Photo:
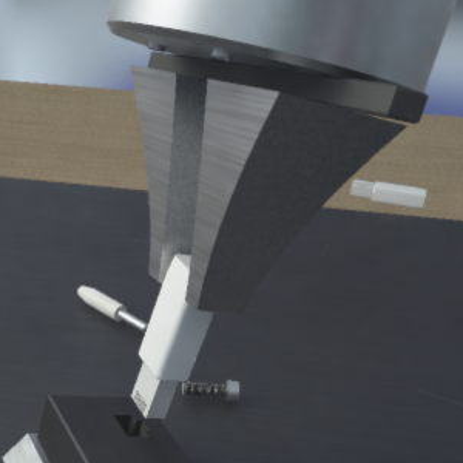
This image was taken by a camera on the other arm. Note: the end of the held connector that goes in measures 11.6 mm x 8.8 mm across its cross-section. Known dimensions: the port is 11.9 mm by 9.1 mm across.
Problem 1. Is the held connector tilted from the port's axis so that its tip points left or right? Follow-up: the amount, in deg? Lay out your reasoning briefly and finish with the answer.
Tip at (147, 407)
30 mm back along its center line: (178, 324)
If it were straight, that would be at (174, 321)
The difference has a component of 4.3 px right
At about 3.42 px/mm, that's 4.3 / 3.42 = 1.3 mm
Its back end leans asin(1.3 / 30) = 2° that way, so its tip points left
So: 2° left

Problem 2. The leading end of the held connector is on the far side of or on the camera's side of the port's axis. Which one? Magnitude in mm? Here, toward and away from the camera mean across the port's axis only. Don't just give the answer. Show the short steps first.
Tip at (147, 407), port at (130, 425)
Gap along the axis ≈ 6.5 mm
Pushed straight in, it lands at (141, 425)
Its miss has a component of 3.6 px away from the camera
Scale that way ≈ 1.57 px/mm
Offset = 3.6 / 1.57 = 2.3 mm
So: 2.3 mm to the far side

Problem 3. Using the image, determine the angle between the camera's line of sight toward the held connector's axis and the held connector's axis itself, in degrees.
60

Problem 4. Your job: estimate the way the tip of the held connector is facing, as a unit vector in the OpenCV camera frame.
[-0.27, 0.86, 0.43]

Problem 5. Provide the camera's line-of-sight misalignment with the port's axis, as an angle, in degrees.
61

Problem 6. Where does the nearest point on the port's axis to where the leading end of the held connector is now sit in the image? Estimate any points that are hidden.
(135, 407)
